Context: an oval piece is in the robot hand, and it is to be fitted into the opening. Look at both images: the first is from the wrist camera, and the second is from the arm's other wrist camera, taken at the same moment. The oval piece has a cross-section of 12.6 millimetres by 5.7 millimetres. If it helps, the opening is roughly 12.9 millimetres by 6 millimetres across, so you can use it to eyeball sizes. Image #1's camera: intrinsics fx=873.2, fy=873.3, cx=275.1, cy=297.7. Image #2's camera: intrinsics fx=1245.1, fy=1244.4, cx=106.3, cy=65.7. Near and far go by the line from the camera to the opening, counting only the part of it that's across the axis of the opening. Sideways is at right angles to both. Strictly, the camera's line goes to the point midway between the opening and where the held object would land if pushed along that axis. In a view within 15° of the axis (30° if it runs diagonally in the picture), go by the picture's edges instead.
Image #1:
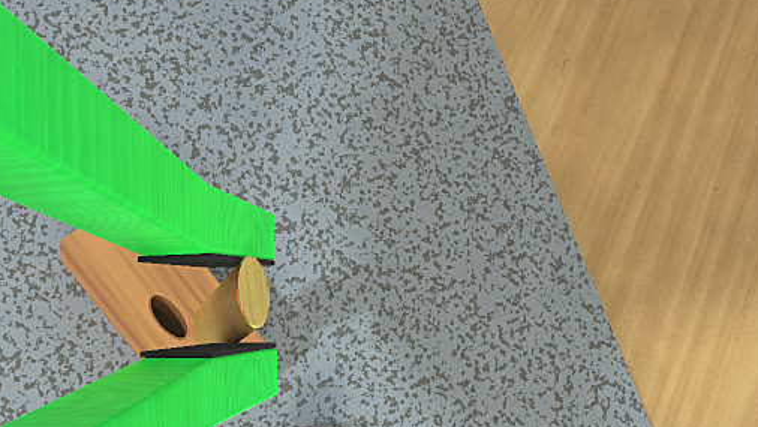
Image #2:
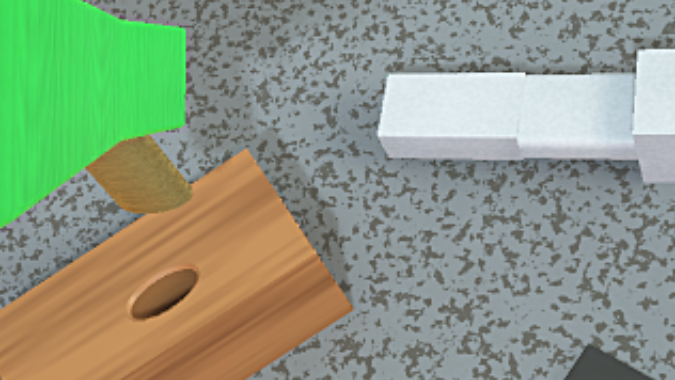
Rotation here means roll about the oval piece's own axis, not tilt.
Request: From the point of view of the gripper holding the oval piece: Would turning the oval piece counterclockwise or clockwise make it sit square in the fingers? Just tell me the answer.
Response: Clockwise
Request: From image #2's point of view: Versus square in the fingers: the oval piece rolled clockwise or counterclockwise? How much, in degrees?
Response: Counterclockwise, 3 degrees
